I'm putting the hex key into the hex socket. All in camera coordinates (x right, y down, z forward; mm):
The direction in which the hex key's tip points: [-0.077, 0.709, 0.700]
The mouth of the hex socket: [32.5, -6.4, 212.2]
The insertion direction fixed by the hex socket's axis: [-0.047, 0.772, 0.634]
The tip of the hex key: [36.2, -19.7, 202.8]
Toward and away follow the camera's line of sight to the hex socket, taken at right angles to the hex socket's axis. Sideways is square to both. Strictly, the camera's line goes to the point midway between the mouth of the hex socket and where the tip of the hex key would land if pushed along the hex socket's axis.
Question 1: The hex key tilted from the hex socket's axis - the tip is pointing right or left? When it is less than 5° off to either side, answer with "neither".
neither

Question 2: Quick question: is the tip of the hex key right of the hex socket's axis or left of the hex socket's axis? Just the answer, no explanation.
Right

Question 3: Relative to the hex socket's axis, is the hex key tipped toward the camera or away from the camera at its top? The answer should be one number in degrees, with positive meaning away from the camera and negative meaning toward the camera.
-5
